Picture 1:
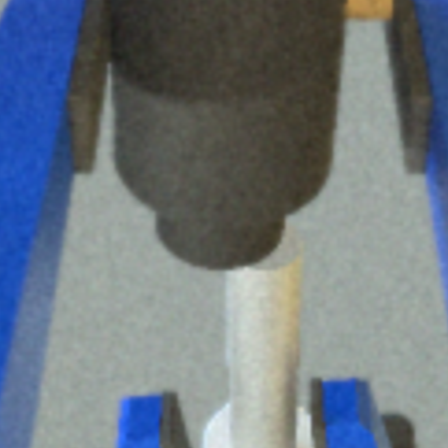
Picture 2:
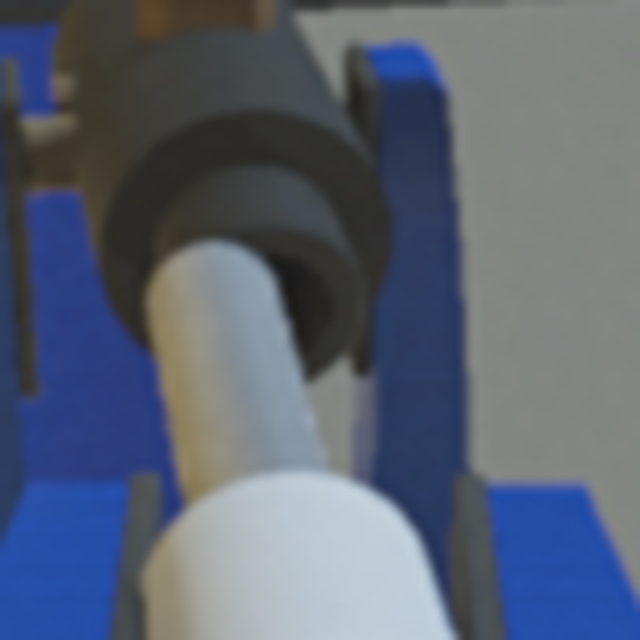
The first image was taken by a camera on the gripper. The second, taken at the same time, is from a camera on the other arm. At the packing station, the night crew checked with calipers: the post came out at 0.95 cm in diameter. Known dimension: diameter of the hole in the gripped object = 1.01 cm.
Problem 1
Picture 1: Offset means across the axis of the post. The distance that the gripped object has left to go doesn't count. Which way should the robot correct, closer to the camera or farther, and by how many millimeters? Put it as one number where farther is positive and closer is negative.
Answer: +5.1 mm
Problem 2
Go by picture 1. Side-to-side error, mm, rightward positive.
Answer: -5.5 mm
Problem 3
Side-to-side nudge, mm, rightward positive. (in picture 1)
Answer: 5.5 mm
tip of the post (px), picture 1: (264, 242)
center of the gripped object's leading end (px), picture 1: (219, 224)
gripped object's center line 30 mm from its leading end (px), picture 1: (228, 17)
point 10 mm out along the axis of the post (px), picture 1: (265, 183)
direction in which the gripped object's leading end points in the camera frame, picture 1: [-0.03, 0.83, 0.55]
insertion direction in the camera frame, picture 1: [0.02, 0.82, 0.57]
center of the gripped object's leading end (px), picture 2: (270, 312)
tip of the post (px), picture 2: (211, 302)
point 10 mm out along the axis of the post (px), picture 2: (198, 247)
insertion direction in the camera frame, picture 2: [0.14, 0.50, -0.86]
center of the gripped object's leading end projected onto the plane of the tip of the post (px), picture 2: (284, 360)
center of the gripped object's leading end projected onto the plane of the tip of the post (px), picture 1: (220, 273)
